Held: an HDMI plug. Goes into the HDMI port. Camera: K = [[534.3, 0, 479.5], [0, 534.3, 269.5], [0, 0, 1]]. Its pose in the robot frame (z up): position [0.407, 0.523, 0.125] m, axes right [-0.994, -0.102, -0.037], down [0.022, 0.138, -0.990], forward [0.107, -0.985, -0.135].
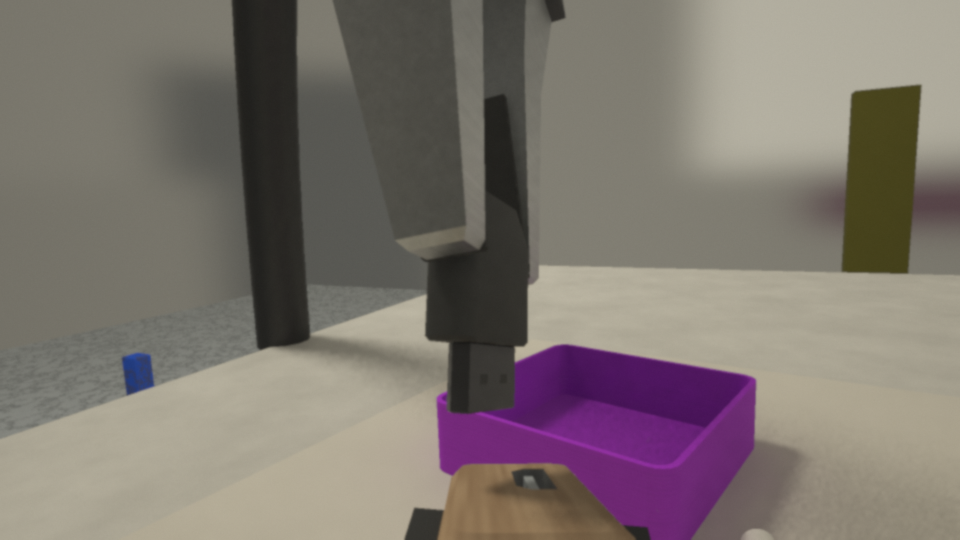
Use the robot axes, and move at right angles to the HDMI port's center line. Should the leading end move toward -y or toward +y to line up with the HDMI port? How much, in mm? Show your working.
Move to the right ≈ 7.2 mm, along [-1.00, -0.06, -0.02]
Move away from the viewer ≈ 3.2 mm, along [0.06, -0.95, -0.32]
y: 7.2 × -0.06 + 3.2 × -0.95 = -3.5 mm
=> -y, 3.5 mm

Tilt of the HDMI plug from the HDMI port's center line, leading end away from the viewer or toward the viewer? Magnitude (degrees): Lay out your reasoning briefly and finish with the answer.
Leading end at x=478, y=410
20 mm back along its center line: x=482, y=266
If it were straight, that would be at x=478, y=267
The difference has a component of 0.2 px toward the viewer
At about 1.35 px/mm, that's 0.2 / 1.35 = 0.1 mm
Its tail end leans asin(0.1 / 20) = 0° that way
=> 0 degrees

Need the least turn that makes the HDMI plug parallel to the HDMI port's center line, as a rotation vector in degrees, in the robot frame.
[0, 1, 0]

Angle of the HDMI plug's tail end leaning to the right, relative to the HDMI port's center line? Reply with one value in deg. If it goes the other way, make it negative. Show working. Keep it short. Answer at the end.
Leading end at x=478, y=410
20 mm back along its center line: x=482, y=266
If it were straight, that would be at x=478, y=267
The difference has a component of 3.8 px to the right
At about 6.93 px/mm, that's 3.8 / 6.93 = 0.5 mm
Its tail end leans asin(0.5 / 20) = 1° that way, so its leading end points to the left
=> 1

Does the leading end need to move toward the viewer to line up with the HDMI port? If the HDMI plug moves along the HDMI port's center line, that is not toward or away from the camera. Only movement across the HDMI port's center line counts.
no

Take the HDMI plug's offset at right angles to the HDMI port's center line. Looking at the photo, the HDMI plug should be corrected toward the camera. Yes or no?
No

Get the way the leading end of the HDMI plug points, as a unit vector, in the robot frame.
[0.03, 0.31, -0.95]

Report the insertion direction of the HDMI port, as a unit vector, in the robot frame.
[0.00, 0.32, -0.95]

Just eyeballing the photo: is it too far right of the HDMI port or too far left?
It's too far left.

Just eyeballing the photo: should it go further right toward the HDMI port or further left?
It should go further right.

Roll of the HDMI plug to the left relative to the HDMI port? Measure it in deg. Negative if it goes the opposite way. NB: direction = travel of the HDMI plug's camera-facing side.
28

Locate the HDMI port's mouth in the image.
x=531, y=478

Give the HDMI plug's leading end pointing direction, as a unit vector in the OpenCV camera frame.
[-0.02, 0.98, -0.18]

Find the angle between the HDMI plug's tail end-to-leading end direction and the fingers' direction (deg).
8 degrees

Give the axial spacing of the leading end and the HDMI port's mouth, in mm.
9.4 mm

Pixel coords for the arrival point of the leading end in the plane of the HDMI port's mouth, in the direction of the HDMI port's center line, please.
x=478, y=482
